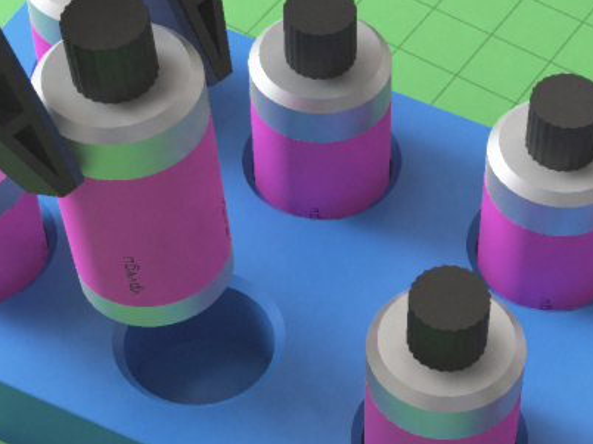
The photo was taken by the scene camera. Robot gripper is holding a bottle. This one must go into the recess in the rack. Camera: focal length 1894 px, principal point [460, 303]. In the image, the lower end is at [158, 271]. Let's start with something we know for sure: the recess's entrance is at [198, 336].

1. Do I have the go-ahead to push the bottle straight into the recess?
No. Tilt the bottle's upper end 3 deg right, pivoting on its lower end. Move the bottle 6.1 mm right and 0.7 mm farther from the camera. Then slide it straight in.
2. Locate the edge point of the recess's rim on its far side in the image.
[191, 277]
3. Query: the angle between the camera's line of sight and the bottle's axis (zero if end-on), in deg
40
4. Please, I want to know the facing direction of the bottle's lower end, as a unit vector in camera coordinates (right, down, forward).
[0.01, 0.61, 0.79]
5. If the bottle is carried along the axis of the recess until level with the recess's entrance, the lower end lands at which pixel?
[167, 343]
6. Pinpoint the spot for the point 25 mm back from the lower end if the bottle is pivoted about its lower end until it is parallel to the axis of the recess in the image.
[147, 182]
